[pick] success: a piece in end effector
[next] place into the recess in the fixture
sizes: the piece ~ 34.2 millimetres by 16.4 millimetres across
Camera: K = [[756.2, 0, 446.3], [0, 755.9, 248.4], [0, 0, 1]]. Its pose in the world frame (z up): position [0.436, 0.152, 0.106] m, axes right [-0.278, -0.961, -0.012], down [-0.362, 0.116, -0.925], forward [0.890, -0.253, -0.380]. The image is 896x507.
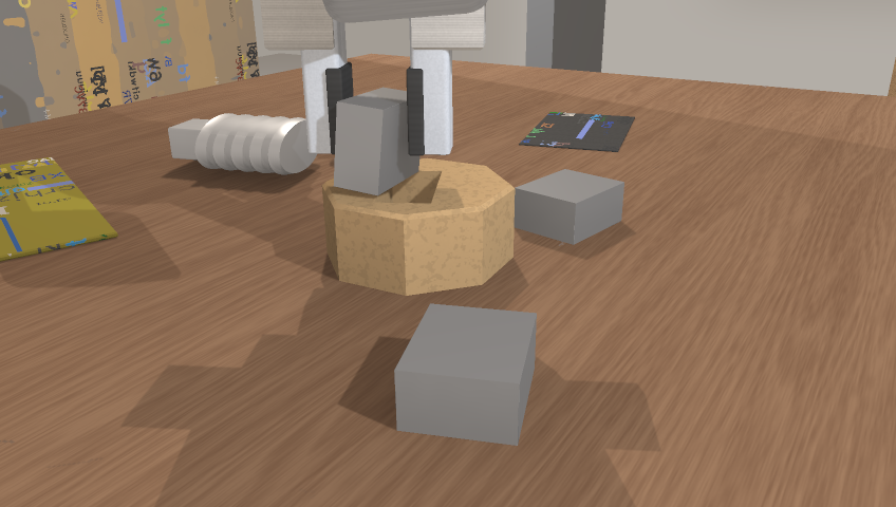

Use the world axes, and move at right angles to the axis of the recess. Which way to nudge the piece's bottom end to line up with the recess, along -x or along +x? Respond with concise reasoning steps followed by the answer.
Move right ≈ 11.0 mm, along [-0.20, -0.98, 0.00]
Move farther from the camera ≈ -4.5 mm, along [0.98, -0.20, 0.00]
x: 11.0 × -0.2 + -4.5 × 0.98 = -6.6 mm
Answer: -x
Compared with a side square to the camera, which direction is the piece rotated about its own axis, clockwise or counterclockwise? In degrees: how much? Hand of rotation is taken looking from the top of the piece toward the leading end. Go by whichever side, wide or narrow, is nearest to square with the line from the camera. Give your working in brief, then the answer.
Across its leading end, its midline runs from [357, 174] to [399, 183]
Square to the camera, that would run from [354, 176] to [401, 180]
So it's rolled about 25° clockwise
Answer: clockwise, 25 deg
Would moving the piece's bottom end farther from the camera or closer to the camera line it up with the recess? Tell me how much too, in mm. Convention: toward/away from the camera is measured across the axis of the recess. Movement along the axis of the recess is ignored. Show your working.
Leading end at [378, 178], recess at [410, 185]
Gap along the axis ≈ 1.6 mm
Pushed straight in, it lands at [378, 183]
Its miss has a component of 3.8 px farther from the camera
Scale that way ≈ 0.86 px/mm
Offset = 3.8 / 0.86 = 4.4 mm
Answer: closer, 4.4 mm
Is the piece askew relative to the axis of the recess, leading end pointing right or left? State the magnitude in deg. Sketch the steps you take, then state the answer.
Leading end at [378, 178]
20 mm back along its center line: [381, 122]
If it were straight, that would be at [375, 122]
The difference has a component of 6.2 px right
At about 2.95 px/mm, that's 6.2 / 2.95 = 2.1 mm
Its top leans asin(2.1 / 20) = 6° that way, so its leading end points left
Answer: left, 6 deg
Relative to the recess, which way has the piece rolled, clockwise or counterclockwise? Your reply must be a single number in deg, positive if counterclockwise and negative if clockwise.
-16
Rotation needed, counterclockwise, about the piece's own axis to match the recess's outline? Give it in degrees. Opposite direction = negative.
16
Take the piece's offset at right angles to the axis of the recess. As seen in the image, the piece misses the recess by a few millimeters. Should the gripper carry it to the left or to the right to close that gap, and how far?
To the right, 11.0 mm
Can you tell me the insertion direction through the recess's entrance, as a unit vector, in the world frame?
[0.00, 0.00, -1.00]
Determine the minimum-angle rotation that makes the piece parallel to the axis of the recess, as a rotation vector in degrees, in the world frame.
[-6, 2, 0]
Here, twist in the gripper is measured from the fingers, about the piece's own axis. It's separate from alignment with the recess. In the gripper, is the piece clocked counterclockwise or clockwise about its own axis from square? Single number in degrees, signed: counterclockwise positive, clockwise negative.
-16
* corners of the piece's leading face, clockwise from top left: [333, 186], [378, 163], [418, 171], [377, 195]
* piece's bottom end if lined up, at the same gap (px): [409, 181]
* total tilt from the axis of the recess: 6 deg
